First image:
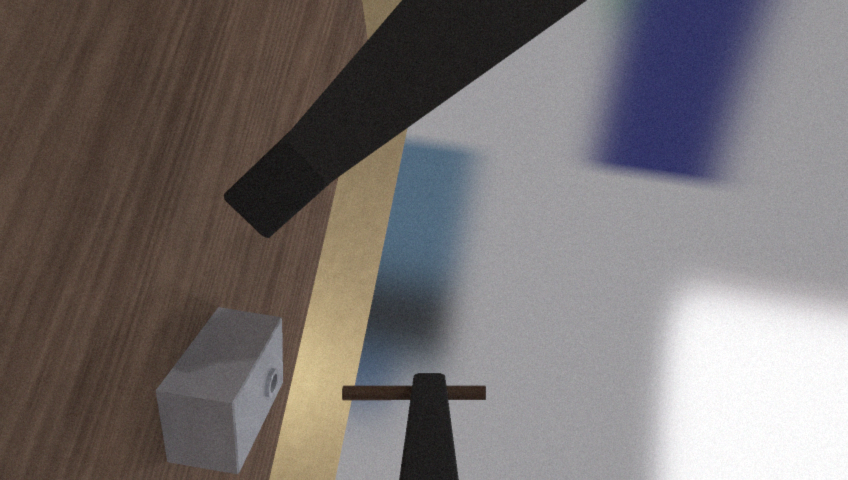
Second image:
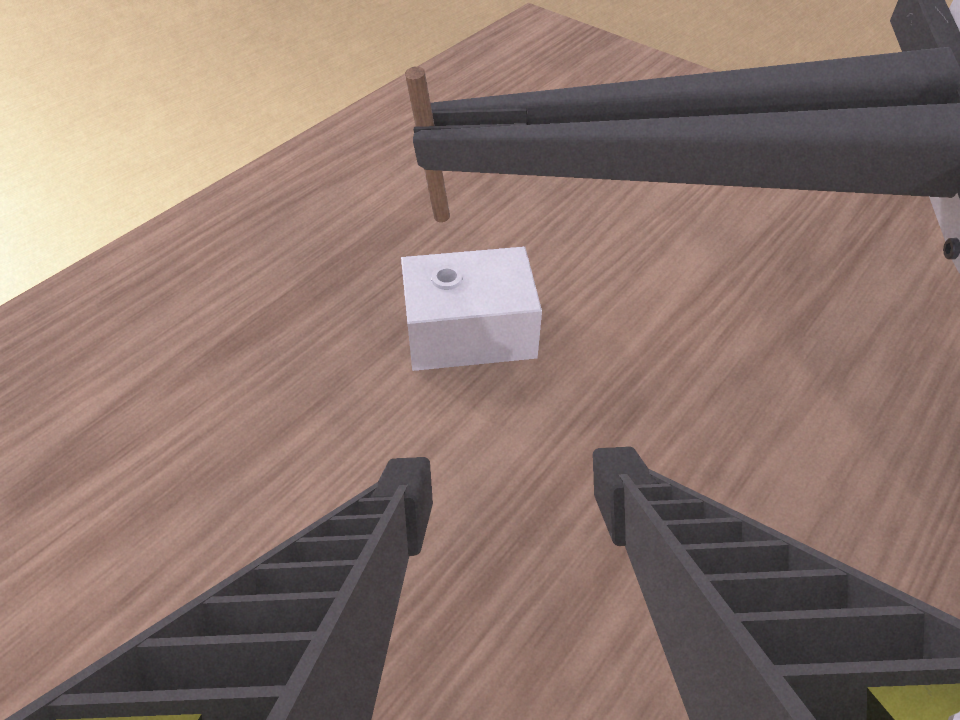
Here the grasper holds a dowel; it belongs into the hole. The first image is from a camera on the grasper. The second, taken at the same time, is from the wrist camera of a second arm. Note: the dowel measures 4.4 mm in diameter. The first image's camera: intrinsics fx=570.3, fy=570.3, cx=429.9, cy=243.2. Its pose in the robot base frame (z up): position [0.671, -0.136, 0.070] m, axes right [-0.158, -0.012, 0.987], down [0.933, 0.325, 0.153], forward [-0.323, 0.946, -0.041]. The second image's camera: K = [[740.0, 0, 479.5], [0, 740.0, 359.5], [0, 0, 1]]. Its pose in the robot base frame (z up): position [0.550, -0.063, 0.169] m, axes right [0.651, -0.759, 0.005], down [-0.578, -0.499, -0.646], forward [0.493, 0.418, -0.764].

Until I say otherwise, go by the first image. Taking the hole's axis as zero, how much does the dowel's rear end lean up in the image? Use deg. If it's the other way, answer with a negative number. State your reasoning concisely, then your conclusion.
Leading end at [342, 392]
30 mm back along its center line: [440, 392]
If it were straight, that would be at [439, 409]
The difference has a component of 16.1 px up in the image
At about 3.37 px/mm, that's 16.1 / 3.37 = 4.8 mm
Its rear end leans asin(4.8 / 30) = 9° that way, so its leading end points down in the image
Answer: +9
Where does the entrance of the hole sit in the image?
[273, 383]
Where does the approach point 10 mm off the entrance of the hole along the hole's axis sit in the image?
[305, 388]
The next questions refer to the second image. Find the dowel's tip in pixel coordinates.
[442, 216]
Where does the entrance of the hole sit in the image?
[446, 275]
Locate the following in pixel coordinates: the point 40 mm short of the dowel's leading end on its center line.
[417, 88]
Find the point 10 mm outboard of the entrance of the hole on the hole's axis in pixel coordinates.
[445, 249]
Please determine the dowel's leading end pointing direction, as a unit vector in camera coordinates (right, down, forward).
[0.09, 0.54, 0.84]
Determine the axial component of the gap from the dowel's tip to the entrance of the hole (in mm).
21.6 mm
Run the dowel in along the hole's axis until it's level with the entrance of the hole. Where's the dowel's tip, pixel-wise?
[444, 275]
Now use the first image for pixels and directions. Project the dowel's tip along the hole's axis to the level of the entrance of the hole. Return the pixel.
[274, 381]
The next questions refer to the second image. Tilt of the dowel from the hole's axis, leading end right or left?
right
